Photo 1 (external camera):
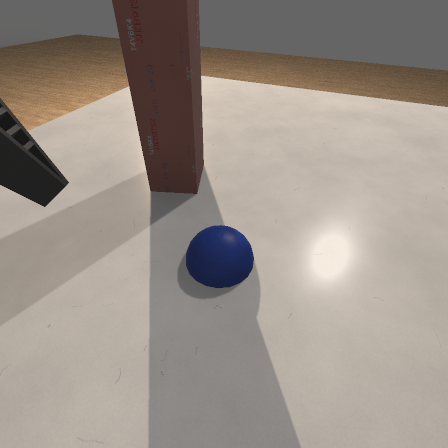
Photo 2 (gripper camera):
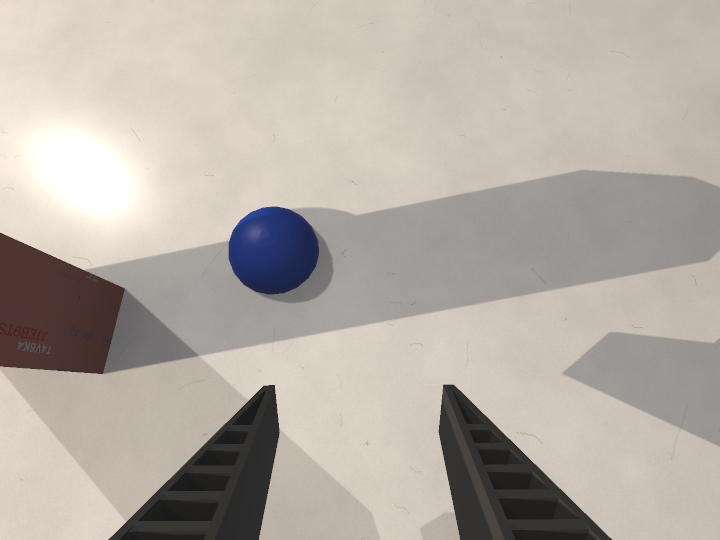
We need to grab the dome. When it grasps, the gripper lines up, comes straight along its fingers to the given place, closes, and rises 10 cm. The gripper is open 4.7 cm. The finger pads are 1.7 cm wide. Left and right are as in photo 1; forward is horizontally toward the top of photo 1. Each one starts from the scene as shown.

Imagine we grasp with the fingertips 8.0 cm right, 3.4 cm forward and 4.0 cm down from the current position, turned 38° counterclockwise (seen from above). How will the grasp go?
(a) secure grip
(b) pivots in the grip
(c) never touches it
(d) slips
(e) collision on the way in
e

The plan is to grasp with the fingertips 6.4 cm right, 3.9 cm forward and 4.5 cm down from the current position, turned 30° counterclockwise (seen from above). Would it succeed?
No.

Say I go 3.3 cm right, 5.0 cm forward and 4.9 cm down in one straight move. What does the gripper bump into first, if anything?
Nothing
